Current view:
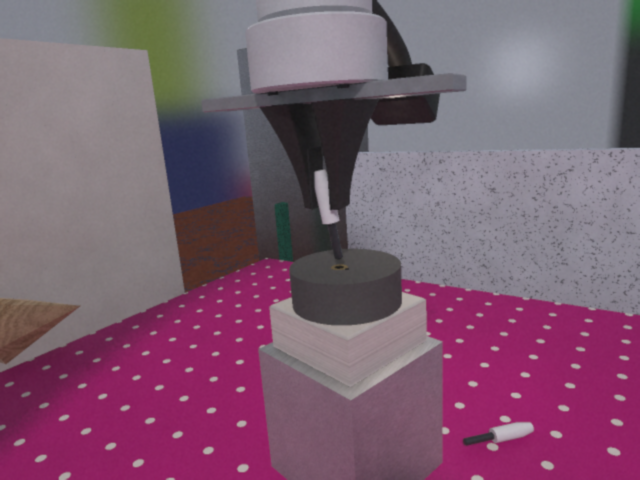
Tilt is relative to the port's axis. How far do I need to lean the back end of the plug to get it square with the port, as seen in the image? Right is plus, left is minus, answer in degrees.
9°

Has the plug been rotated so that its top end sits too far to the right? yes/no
no

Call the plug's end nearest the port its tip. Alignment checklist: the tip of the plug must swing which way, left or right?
left
